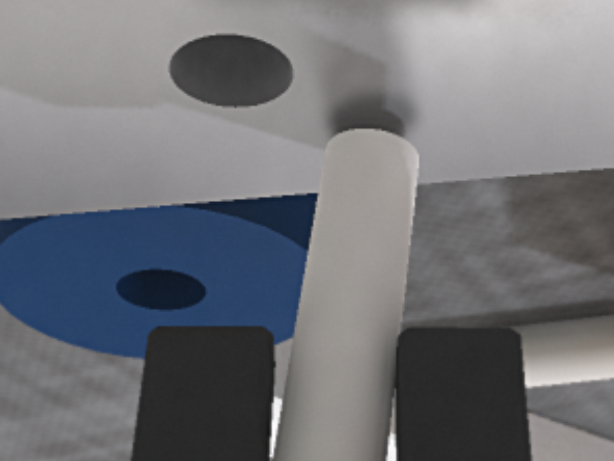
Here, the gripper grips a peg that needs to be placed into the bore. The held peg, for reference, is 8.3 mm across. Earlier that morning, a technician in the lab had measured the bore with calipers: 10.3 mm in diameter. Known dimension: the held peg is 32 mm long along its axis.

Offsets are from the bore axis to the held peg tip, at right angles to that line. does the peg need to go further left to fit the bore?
yes
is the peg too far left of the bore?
no
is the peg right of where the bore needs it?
yes
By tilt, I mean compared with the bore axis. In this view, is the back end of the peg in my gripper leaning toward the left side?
Yes
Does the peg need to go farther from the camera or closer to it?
Closer to the camera, by 8.9 mm.
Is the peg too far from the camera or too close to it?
Too far from the camera, by 8.9 mm.
